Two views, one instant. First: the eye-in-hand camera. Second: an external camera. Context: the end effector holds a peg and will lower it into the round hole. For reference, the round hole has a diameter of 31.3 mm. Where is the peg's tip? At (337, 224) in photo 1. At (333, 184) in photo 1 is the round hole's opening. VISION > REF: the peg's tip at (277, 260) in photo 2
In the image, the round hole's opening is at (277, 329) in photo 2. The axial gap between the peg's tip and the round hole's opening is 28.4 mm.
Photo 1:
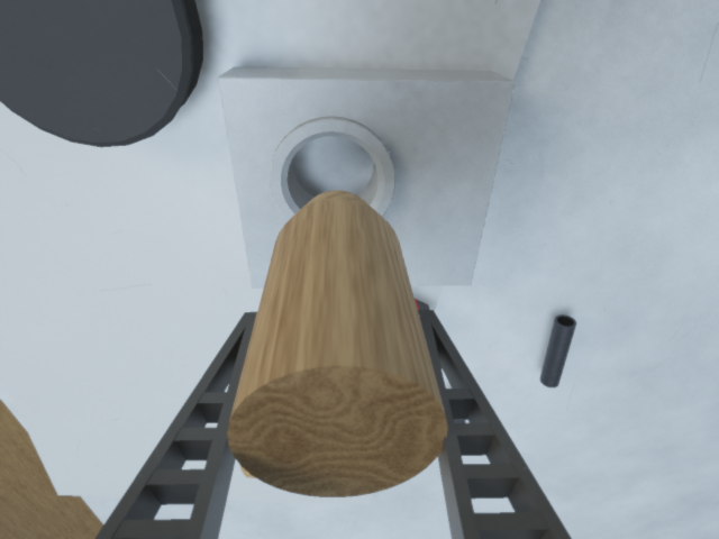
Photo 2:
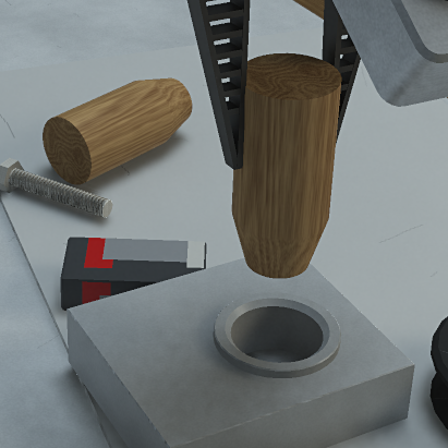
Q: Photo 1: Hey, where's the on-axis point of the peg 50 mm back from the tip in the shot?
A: (338, 354)
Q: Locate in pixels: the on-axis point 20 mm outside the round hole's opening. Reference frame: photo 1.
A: (332, 209)
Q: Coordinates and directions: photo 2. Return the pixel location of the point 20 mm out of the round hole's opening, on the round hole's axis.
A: (280, 281)
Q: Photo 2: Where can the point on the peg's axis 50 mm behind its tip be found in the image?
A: (286, 125)
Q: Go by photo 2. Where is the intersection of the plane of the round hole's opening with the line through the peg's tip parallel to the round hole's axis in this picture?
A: (272, 329)
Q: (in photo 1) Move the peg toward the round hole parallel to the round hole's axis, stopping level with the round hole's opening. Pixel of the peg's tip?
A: (337, 186)
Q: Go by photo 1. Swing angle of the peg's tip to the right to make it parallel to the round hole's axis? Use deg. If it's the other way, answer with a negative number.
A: 0
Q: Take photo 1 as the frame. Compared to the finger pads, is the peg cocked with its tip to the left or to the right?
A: left
